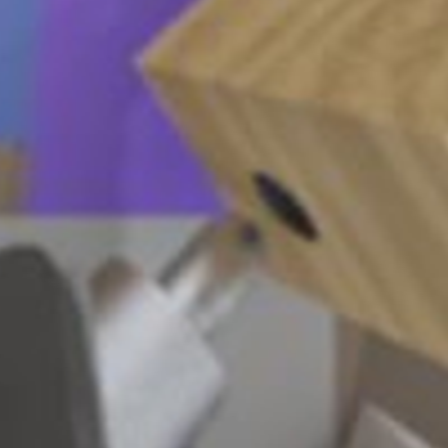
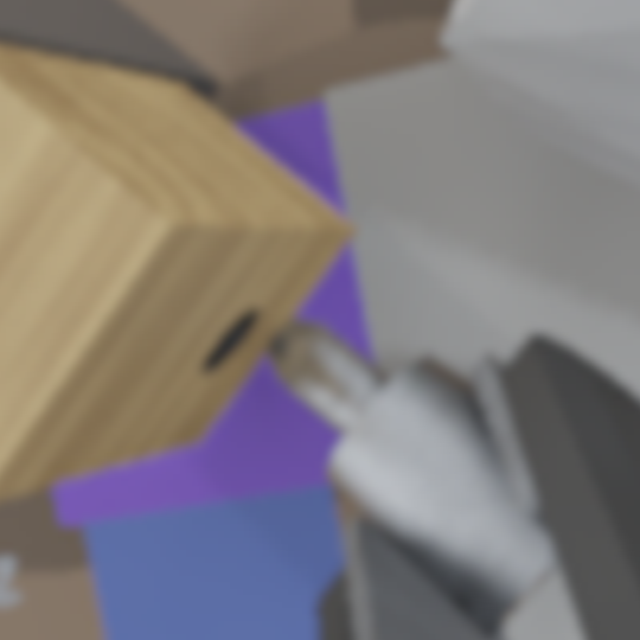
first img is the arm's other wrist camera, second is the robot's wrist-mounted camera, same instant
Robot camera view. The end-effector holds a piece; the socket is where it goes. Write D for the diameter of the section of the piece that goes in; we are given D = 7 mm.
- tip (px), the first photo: (251, 230)
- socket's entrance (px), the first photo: (284, 206)
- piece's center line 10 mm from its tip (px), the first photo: (184, 306)
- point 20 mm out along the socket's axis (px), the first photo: (141, 368)
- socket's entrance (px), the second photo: (231, 340)
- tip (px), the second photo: (281, 335)
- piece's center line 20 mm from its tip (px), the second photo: (441, 469)
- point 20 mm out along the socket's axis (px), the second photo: (392, 479)
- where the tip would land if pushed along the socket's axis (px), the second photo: (263, 320)
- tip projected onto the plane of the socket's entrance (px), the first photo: (266, 213)
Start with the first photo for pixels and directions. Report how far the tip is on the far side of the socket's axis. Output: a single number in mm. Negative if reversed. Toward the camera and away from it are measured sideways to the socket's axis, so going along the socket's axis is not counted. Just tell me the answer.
5.4
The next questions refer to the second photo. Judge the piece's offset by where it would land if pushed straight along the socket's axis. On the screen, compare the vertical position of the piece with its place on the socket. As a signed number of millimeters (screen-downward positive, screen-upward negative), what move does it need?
+3.5 mm
